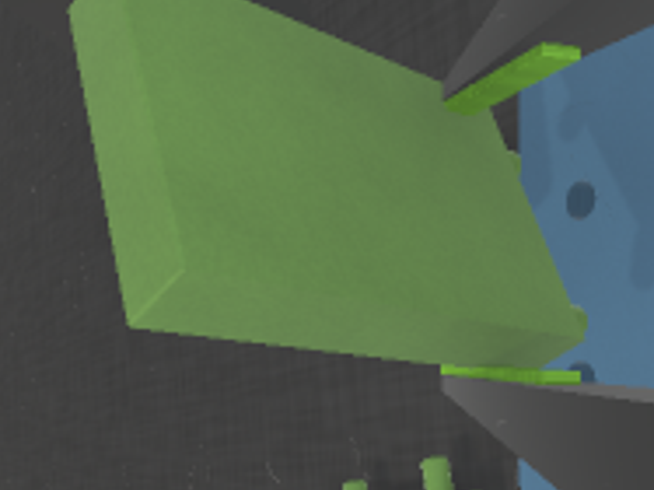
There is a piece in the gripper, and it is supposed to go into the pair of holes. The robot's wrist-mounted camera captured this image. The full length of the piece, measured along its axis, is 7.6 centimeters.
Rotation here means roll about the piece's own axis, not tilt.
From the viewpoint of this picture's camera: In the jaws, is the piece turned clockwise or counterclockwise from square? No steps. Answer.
counterclockwise
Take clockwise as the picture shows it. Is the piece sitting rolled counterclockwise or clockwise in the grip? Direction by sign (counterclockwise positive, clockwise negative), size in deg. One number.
29
